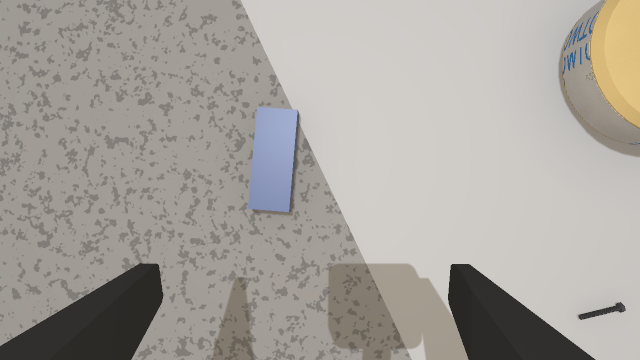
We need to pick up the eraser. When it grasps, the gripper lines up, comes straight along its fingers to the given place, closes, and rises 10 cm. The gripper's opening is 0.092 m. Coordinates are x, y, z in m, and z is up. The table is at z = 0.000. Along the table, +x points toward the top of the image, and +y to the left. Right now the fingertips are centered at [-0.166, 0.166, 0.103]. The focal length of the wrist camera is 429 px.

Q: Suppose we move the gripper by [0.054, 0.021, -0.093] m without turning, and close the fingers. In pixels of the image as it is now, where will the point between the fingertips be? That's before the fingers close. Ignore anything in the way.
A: [278, 147]

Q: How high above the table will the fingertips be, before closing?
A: 0.010 m

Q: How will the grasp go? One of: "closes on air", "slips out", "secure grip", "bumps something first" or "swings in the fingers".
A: secure grip

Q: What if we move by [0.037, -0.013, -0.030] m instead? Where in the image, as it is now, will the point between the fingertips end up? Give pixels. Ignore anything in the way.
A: [341, 172]

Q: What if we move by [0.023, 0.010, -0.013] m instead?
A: [279, 206]

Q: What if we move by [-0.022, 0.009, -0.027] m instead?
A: [284, 325]
